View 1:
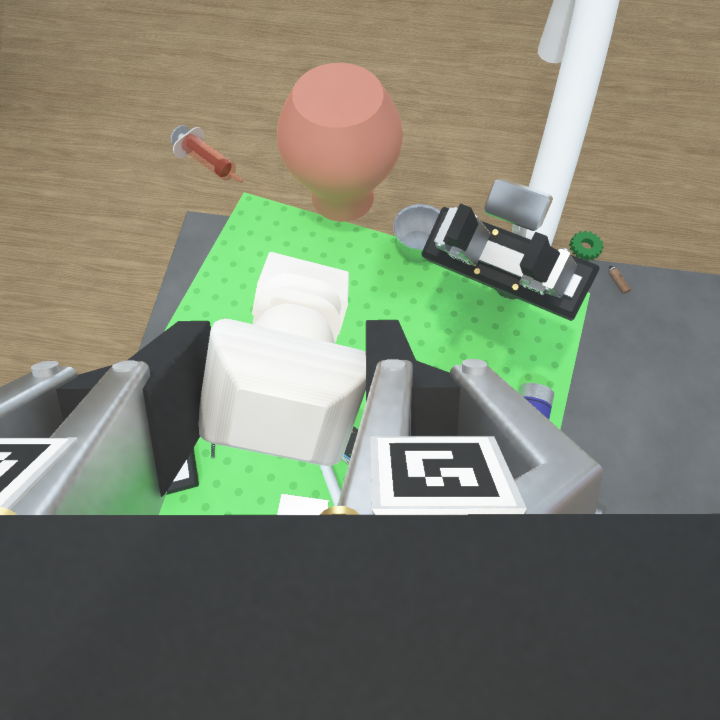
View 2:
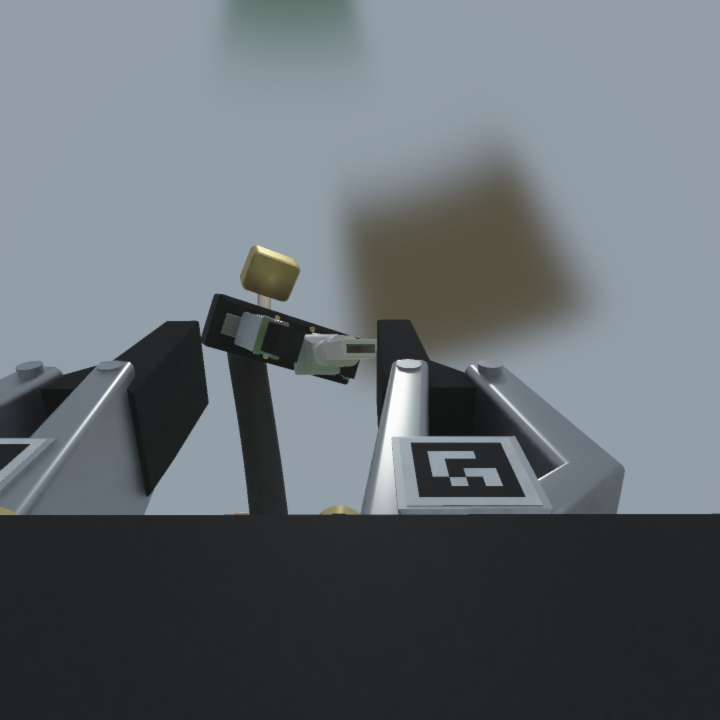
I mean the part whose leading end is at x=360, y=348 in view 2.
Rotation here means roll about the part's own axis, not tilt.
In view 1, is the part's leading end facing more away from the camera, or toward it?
Away

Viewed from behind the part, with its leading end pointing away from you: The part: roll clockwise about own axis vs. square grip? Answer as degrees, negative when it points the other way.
16

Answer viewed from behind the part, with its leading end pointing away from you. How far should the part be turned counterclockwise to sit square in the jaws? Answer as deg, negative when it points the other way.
16
